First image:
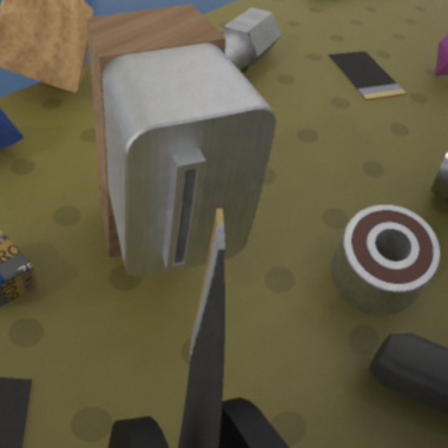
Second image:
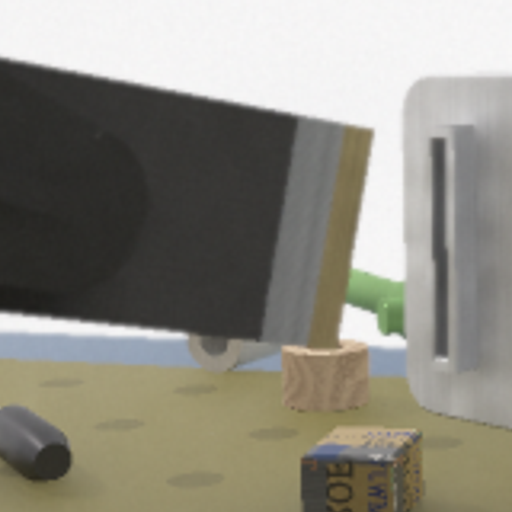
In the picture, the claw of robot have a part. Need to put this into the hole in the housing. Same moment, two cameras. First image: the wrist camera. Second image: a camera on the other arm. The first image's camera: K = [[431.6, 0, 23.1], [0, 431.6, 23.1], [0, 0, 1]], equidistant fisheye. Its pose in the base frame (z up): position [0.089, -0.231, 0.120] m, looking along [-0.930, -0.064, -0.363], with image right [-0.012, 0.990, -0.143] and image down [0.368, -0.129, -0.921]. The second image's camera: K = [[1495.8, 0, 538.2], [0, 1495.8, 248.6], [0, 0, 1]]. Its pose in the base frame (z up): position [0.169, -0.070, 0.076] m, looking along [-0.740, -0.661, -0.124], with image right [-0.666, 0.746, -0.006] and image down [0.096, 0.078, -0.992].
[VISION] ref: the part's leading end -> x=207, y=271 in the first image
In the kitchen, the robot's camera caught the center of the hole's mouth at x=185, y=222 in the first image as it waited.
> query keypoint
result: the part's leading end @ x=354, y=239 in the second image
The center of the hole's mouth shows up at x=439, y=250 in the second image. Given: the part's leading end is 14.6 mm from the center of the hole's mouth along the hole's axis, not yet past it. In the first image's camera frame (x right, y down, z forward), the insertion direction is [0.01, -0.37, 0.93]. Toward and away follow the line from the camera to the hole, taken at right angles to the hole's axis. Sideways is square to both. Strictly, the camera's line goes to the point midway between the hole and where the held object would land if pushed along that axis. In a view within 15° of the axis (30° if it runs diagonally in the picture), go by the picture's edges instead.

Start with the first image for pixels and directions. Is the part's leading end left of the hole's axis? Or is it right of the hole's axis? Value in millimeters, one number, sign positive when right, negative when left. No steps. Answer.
+0.8
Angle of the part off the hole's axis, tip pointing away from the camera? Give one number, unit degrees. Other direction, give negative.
+17
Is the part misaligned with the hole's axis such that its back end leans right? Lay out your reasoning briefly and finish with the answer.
Tip at x=207, y=271
30 mm back along its center line: x=196, y=422
If it were straight, that would be at x=258, y=427
The difference has a component of 55.1 px left
At about 7.83 px/mm, that's 55.1 / 7.83 = 7.0 mm
Its back end leans asin(7.0 / 30) = 13° that way, so its tip points right
=> no
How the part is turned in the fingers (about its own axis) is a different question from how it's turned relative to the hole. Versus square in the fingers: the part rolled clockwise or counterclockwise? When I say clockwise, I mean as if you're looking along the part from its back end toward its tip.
counterclockwise
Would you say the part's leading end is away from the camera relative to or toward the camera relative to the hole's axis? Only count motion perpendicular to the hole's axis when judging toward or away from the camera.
toward
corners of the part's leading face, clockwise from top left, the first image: x=216, y=209, x=222, y=209, x=198, y=320, x=192, y=320
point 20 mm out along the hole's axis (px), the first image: x=213, y=303
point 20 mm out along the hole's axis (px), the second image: x=321, y=266
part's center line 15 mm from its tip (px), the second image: x=238, y=222
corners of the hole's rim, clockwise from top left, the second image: x=432, y=139, x=444, y=139, x=447, y=359, x=435, y=357
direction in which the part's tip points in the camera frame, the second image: [0.85, 0.14, 0.50]
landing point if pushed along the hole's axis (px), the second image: x=439, y=229
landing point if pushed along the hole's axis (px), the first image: x=186, y=214
